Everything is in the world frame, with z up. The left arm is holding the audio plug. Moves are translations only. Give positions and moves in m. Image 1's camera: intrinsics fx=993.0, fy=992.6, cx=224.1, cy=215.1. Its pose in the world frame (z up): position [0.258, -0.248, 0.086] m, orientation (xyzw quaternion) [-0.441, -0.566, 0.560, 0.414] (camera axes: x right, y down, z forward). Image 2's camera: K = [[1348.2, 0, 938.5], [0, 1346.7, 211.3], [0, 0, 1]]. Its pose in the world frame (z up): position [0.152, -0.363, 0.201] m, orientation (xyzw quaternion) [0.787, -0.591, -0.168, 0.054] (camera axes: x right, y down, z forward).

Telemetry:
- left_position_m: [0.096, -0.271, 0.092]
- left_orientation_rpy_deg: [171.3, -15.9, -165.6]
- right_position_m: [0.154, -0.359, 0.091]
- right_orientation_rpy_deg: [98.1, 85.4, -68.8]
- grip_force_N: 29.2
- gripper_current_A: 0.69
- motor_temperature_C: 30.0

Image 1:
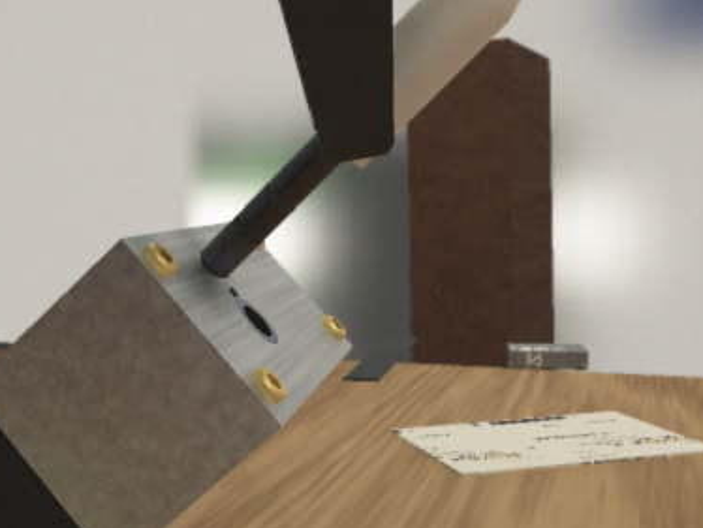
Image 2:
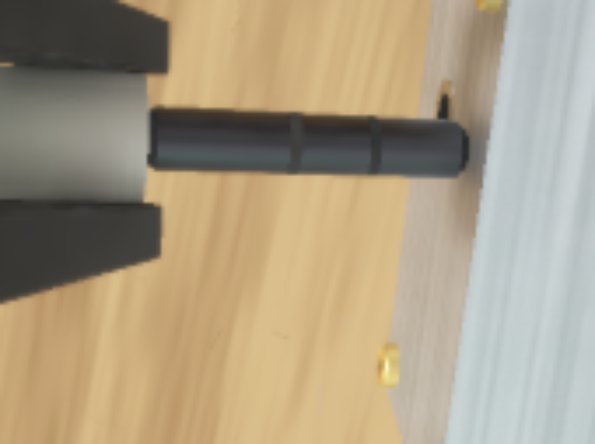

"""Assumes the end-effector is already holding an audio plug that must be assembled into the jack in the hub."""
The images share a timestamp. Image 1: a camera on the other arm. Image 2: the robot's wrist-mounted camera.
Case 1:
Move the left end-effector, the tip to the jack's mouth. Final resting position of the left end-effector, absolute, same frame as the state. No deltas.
[0.095, -0.263, 0.083]
